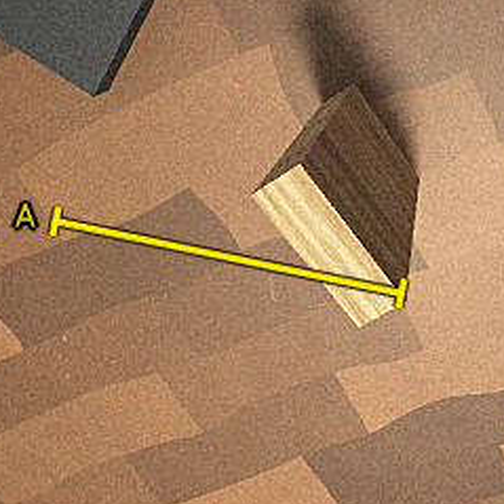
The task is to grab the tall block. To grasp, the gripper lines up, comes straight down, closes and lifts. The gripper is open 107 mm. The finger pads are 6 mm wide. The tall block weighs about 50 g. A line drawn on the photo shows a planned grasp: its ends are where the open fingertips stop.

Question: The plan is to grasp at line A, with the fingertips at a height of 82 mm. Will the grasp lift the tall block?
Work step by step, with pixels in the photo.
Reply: Open fingertips: (55, 221) and (401, 293)
Way in: clear.
The fingers overlap it by 22 mm from their tips.
They only catch its edge, so the first finger pushes it aside.
Answer: No
